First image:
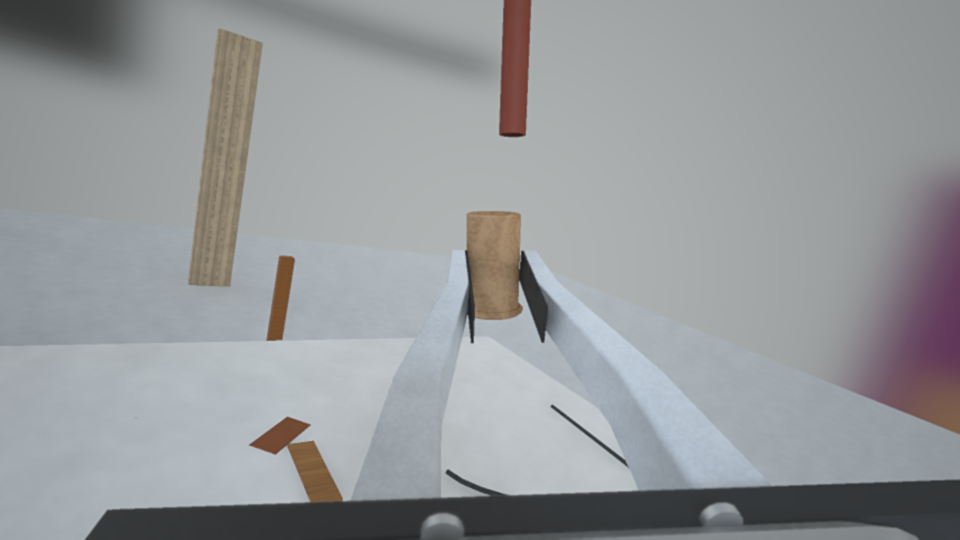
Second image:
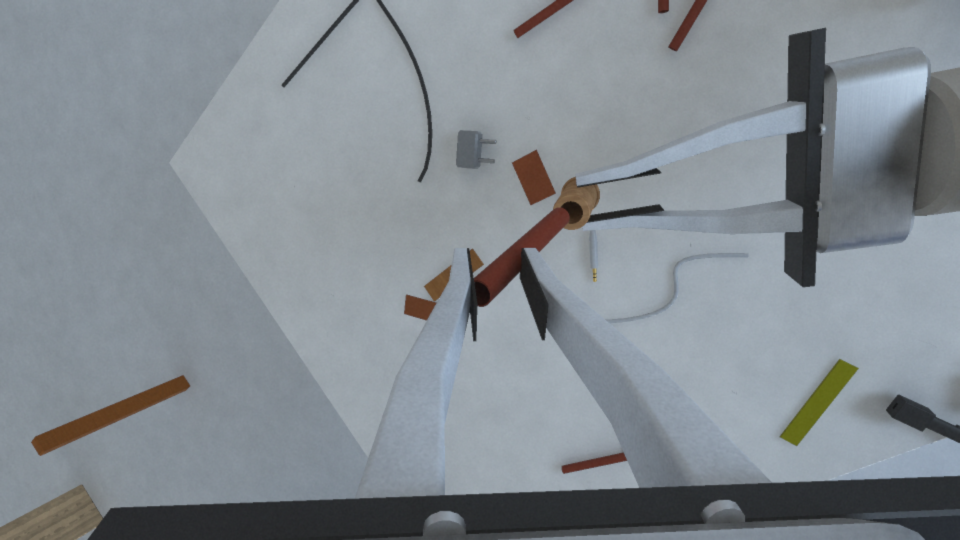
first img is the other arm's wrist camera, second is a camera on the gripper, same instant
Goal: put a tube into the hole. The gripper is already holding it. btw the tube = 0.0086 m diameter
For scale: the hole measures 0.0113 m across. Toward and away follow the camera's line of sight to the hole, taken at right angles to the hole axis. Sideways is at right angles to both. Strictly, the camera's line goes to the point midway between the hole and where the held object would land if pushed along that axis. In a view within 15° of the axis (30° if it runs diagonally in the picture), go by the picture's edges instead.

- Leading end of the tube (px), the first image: (512, 134)
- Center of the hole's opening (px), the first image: (493, 213)
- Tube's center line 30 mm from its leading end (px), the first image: (516, 36)
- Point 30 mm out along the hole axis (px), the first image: (495, 117)
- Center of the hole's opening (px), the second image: (570, 212)
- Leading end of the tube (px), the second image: (559, 217)
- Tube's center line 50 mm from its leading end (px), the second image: (516, 258)
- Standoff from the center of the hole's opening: 24.8 mm
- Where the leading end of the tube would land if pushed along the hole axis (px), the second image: (568, 201)
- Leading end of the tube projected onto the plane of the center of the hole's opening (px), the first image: (510, 213)

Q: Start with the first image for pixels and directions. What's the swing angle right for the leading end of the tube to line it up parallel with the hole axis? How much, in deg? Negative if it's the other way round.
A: 1

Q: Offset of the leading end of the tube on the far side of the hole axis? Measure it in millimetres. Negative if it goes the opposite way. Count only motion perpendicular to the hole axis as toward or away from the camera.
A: 0.9

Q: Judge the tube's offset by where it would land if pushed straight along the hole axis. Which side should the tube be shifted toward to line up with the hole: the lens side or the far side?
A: the lens side

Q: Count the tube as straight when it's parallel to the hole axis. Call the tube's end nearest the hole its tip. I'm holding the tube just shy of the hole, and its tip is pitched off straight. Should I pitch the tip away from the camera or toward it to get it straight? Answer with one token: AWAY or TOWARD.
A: AWAY

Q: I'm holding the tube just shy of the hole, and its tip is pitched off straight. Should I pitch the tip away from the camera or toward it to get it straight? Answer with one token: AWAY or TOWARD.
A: AWAY

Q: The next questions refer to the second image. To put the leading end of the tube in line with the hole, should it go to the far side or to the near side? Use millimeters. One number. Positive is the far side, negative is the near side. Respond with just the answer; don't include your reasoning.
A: 4.3

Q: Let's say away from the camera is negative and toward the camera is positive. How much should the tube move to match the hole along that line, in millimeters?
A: -4.3 mm

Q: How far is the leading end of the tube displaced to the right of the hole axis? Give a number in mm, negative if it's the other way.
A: -3.4

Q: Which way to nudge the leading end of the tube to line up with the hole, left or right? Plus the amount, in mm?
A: Right, 3.4 mm
